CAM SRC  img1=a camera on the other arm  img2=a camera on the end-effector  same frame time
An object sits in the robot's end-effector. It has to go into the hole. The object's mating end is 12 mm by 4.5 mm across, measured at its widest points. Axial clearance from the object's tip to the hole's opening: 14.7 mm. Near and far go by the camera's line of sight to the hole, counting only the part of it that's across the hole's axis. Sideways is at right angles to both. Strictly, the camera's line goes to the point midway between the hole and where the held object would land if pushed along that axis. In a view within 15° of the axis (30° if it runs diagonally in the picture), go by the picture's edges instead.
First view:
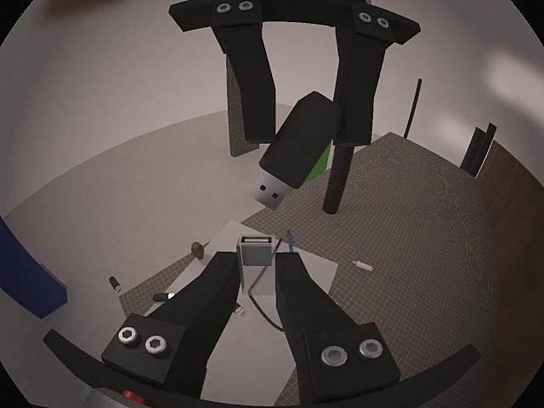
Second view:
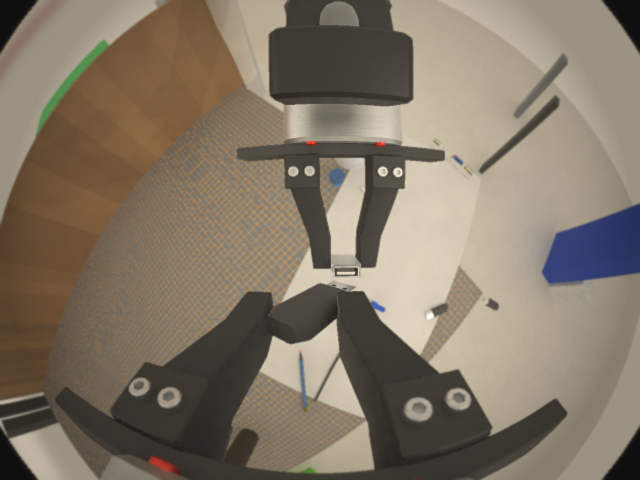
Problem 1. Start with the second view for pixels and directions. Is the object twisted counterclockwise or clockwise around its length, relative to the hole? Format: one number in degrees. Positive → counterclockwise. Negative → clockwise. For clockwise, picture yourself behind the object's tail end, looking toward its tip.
-7

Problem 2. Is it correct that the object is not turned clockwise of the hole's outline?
No

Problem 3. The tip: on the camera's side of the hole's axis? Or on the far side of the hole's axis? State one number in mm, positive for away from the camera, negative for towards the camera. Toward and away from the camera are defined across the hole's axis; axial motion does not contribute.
+3

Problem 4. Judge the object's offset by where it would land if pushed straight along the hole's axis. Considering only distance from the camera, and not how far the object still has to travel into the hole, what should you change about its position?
Move it closer to the camera

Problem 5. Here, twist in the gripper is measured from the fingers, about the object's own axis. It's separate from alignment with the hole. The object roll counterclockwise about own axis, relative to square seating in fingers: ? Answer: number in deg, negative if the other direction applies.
-7

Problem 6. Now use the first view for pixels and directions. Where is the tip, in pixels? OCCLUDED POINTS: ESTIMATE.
(262, 202)

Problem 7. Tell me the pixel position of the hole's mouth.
(256, 239)

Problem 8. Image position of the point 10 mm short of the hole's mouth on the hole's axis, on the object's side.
(255, 217)

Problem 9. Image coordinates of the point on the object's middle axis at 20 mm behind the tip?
(290, 158)

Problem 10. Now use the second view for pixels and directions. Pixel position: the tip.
(344, 287)

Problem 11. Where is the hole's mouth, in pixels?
(346, 271)

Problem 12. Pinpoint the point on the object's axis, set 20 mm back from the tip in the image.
(322, 303)

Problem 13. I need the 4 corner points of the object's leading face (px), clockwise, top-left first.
(333, 280), (356, 286), (355, 295), (332, 288)

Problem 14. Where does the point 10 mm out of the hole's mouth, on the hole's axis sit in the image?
(348, 277)

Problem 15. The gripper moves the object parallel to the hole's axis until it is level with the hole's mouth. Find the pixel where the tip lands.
(341, 279)

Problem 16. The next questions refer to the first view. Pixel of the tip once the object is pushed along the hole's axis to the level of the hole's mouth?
(262, 234)

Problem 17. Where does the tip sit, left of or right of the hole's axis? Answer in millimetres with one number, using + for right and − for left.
+3

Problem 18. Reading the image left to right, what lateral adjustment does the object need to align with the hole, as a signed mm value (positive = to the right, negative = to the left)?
-3 mm
